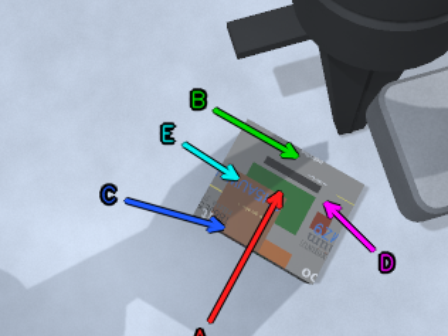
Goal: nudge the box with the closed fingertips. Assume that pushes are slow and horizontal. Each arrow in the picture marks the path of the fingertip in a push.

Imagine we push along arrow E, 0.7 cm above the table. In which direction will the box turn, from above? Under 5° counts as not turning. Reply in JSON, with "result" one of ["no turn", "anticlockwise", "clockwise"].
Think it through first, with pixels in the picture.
The push goes from [184, 144] to [236, 177].
In the picture, it goes mostly right.
The center of mass is at [276, 201].
The push's line passes through the center of mass.
Pushing right, through the center of mass, slides it with almost no turn.
Answer: {"result": "no turn"}
